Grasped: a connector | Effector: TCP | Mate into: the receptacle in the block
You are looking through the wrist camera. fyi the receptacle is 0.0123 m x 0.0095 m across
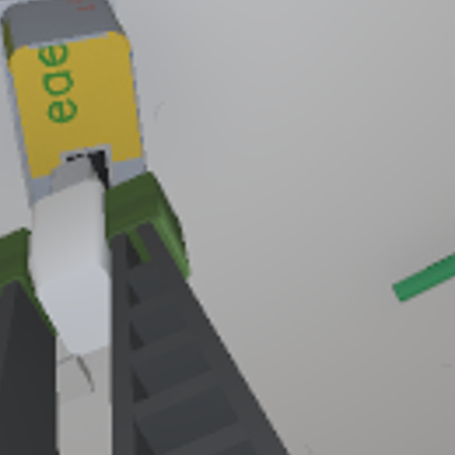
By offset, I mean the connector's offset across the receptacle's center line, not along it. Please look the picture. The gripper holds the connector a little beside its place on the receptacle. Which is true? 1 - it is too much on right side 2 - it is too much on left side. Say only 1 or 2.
2
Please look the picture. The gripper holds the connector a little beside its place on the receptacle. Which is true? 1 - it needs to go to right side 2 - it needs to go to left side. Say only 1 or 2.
1
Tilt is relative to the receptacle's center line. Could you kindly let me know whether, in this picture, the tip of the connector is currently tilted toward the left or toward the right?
The tip is tilted toward the right.
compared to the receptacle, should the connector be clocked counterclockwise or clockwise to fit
clockwise
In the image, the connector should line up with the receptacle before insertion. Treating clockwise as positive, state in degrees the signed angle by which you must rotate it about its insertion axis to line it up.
+16°
